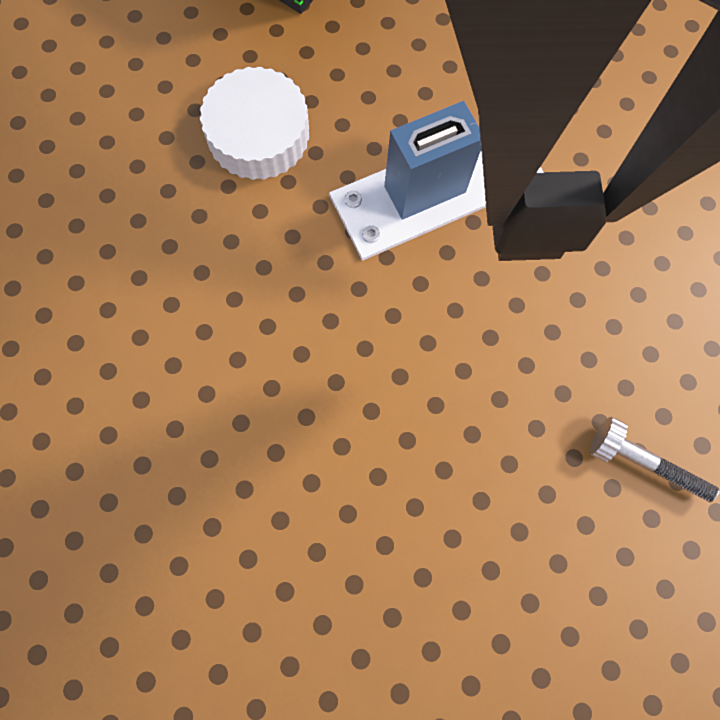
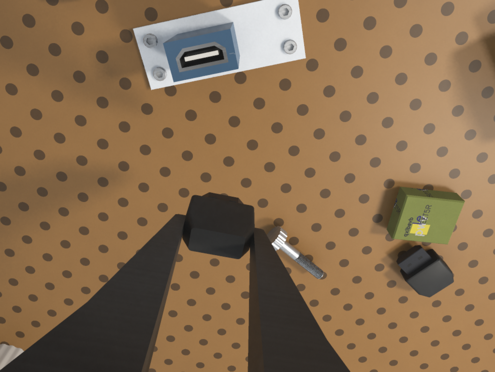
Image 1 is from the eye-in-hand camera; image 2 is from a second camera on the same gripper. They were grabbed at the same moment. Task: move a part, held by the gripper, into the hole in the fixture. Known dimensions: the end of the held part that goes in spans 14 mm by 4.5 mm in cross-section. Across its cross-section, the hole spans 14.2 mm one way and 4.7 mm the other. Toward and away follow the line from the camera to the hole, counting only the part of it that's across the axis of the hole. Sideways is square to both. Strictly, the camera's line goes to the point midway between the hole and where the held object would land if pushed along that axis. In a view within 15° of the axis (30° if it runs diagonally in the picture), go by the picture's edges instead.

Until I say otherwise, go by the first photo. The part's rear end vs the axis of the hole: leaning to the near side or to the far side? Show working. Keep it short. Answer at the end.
Tip at [528, 251]
20 mm back along its center line: [552, 207]
If it were straight, that would be at [554, 210]
The difference has a component of 2.4 px to the far side
At about 4.55 px/mm, that's 2.4 / 4.55 = 0.5 mm
Its rear end leans asin(0.5 / 20) = 1° that way, so its tip points to the near side
So: Far side
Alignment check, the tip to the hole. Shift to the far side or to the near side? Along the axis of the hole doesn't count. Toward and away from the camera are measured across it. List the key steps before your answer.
Tip at [528, 251], hole at [437, 134]
Gap along the axis ≈ 17.1 mm
Pushed straight in, it lands at [510, 278]
Its miss has a component of 111.0 px to the near side
Scale that way ≈ 3.51 px/mm
Offset = 111.0 / 3.51 = 31.6 mm
So: Far side
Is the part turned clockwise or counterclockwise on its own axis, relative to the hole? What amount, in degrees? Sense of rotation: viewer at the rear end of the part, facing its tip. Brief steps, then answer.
Across its tip, its midline runs from [497, 252] to [558, 250]
Matched to the hole, that would run from [500, 263] to [555, 239]
So it's rolled about 23° clockwise
So: Clockwise, 23°
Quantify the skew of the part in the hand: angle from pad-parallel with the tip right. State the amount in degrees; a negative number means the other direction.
+1
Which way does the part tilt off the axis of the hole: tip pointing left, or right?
Right
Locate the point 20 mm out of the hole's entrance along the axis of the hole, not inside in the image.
[448, 85]
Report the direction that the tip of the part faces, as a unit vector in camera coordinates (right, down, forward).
[0.00, 0.28, 0.96]
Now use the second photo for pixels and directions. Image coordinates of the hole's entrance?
[201, 56]
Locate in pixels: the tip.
[222, 200]
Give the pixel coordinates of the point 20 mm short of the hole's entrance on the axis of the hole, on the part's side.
[193, 67]
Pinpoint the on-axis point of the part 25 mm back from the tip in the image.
[217, 240]
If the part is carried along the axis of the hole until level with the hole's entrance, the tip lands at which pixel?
[225, 179]
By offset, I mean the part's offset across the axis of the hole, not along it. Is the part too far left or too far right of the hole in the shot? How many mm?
Right, 18.1 mm
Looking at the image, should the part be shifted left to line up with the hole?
Yes
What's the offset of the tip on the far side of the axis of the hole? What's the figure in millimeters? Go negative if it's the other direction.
+40.2
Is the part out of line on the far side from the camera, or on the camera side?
On the far side from the camera, 40.2 mm.
